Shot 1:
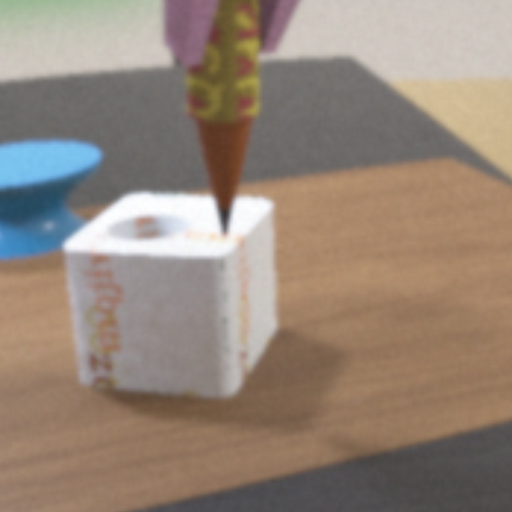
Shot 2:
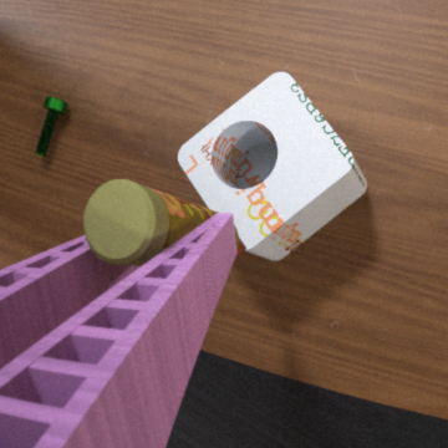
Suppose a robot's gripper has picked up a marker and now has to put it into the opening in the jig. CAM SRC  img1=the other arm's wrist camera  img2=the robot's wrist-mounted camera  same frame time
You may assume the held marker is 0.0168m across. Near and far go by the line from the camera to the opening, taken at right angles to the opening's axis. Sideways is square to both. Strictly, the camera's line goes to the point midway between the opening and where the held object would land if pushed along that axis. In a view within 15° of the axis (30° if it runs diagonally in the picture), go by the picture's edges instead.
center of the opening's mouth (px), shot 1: (148,226)
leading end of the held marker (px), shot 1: (224,235)
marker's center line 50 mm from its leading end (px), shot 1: (222,33)
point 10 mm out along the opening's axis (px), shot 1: (146,191)
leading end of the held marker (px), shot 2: (243,248)
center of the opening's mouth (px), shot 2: (244,154)
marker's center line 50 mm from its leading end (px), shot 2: (184,235)
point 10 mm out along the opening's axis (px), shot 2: (235,146)
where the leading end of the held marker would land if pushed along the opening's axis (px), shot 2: (248,249)
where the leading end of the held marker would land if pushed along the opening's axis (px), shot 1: (225,253)
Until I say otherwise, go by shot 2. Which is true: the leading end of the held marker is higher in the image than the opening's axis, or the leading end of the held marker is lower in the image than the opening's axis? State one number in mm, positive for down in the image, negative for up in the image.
26.4
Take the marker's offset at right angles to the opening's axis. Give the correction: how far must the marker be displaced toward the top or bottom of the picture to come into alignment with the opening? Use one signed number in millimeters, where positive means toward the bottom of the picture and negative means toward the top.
-26.4 mm
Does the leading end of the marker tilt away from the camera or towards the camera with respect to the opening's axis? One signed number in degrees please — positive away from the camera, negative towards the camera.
1.9
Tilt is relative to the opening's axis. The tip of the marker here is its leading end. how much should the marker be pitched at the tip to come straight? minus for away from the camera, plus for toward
+1.9°
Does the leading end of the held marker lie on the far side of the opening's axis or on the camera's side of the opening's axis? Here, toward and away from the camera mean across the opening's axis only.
camera's side
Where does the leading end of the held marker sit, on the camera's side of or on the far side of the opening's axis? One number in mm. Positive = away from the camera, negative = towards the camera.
-19.0
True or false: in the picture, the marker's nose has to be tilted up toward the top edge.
False
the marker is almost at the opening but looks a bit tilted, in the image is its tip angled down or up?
its tip is angled up.
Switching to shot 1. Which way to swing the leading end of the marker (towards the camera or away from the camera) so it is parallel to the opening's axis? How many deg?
towards, 2.6 degrees
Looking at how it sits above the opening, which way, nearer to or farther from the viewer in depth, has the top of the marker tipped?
Toward the viewer
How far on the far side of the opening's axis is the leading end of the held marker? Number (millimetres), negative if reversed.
-26.2
